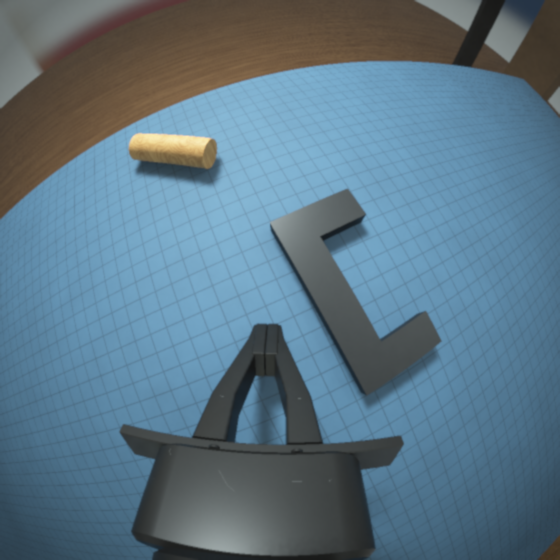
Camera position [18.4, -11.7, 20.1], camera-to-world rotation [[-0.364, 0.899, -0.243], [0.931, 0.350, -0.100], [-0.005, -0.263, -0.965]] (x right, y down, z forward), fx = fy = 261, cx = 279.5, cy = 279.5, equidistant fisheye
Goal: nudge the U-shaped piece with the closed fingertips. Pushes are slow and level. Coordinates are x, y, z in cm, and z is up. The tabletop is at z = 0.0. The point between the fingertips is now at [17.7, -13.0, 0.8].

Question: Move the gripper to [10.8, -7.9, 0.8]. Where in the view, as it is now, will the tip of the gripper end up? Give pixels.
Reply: [360, 275]

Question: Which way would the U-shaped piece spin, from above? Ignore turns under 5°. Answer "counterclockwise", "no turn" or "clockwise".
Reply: clockwise

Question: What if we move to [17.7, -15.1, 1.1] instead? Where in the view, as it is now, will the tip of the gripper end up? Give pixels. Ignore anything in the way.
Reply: [240, 323]

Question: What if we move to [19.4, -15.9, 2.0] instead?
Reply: [219, 339]

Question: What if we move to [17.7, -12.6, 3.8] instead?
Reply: [271, 334]
